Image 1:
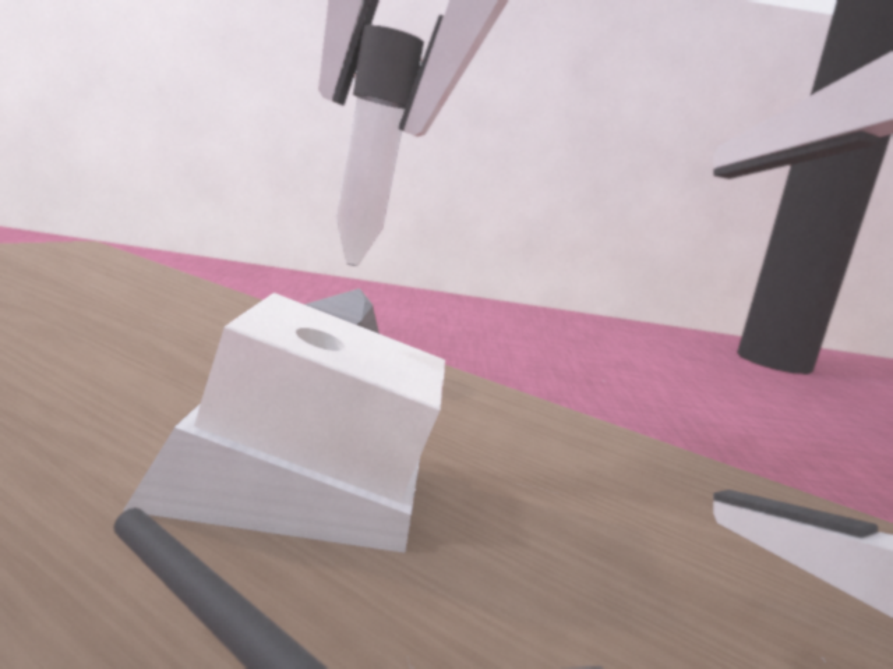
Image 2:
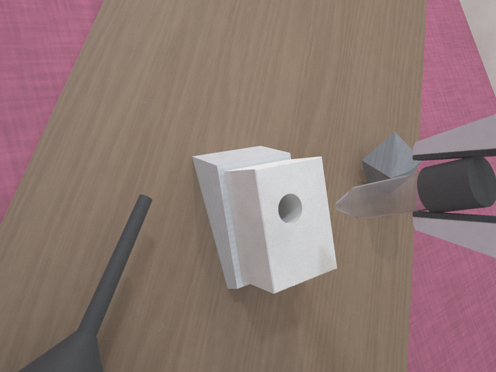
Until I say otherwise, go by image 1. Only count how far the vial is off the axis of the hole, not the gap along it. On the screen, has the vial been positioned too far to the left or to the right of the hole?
It has been positioned too far to the right.
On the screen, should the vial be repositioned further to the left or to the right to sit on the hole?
It should be repositioned further to the left.
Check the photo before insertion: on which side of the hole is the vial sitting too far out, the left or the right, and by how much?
The right, 1 mm
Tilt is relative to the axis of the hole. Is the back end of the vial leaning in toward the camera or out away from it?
away
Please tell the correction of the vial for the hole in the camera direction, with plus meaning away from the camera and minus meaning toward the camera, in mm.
-8 mm
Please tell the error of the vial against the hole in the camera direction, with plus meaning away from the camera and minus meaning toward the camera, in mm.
+8 mm
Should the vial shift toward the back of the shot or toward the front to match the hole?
Toward the front
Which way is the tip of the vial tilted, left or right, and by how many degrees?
Right, 9 degrees
